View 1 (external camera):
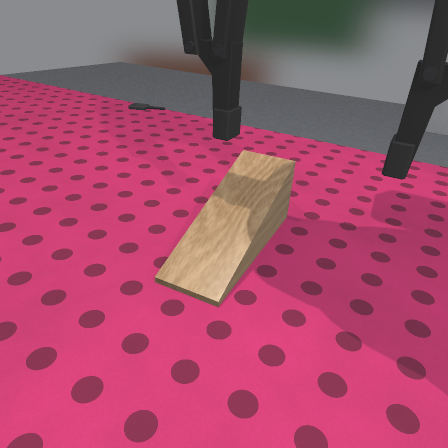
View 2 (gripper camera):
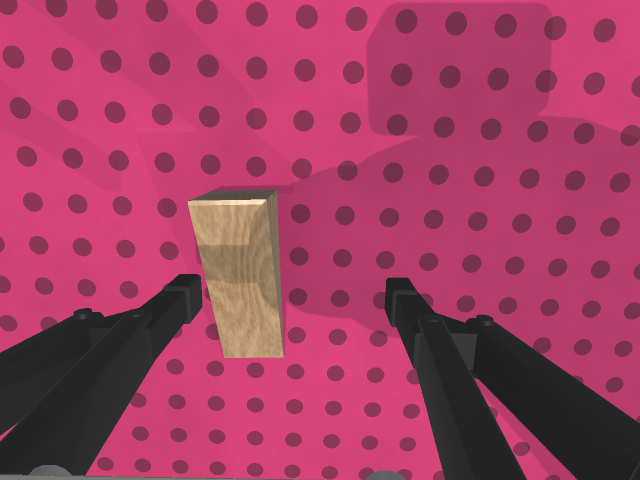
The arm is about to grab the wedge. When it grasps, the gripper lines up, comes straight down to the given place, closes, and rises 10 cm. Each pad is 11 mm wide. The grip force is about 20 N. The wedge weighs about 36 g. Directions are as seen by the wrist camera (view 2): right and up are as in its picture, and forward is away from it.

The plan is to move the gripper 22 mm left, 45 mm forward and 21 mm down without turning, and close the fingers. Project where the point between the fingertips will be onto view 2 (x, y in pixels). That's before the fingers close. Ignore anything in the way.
(255, 322)

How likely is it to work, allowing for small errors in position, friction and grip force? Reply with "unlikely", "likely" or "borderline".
unlikely

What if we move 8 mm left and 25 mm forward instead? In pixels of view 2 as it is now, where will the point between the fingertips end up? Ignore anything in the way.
(279, 285)

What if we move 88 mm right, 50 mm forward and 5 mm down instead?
(470, 288)
